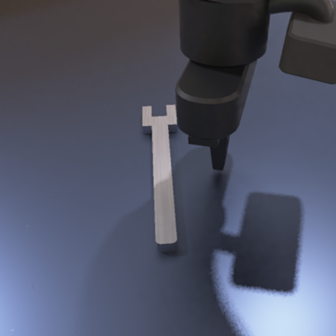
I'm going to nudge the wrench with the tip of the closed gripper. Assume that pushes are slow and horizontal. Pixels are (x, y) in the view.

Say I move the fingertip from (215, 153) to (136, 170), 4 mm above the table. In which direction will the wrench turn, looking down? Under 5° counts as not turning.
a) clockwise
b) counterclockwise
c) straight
a
